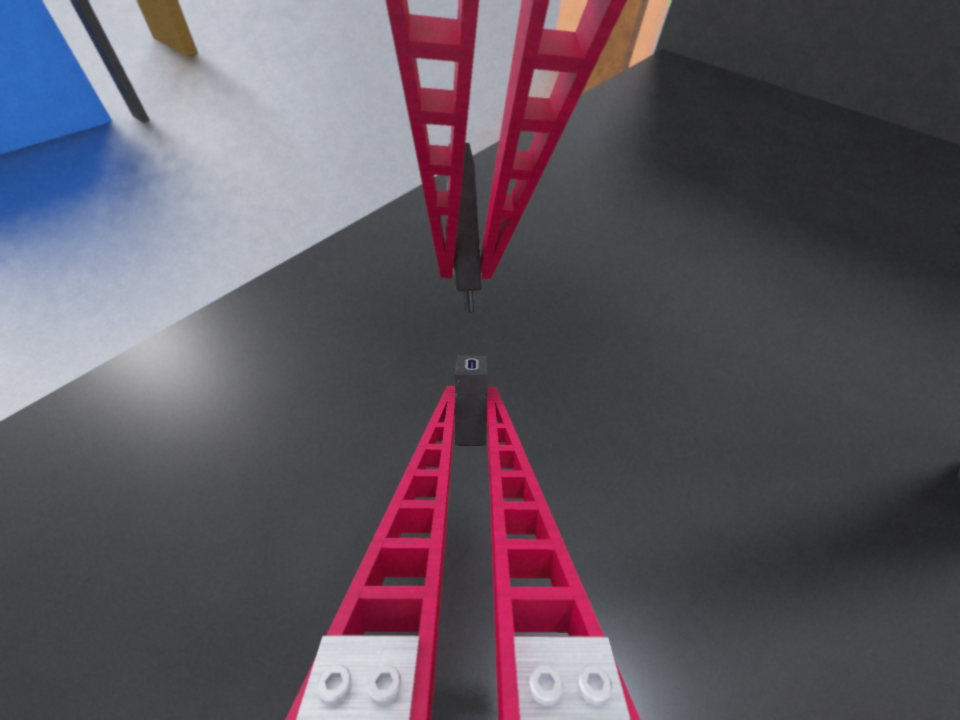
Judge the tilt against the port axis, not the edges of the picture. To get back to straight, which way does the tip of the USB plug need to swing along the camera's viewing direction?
Away from the camera

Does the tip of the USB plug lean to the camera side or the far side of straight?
It leans to the camera side, by 8.8°.

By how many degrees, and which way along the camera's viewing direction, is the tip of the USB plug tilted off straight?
8.8° toward the camera

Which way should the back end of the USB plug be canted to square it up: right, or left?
It should be canted right.

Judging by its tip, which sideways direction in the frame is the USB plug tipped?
Right

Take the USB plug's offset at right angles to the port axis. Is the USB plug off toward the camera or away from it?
toward

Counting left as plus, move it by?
-1.3 mm

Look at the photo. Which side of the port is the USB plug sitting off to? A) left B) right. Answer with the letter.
A

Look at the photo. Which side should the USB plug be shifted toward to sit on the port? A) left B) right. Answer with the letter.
B
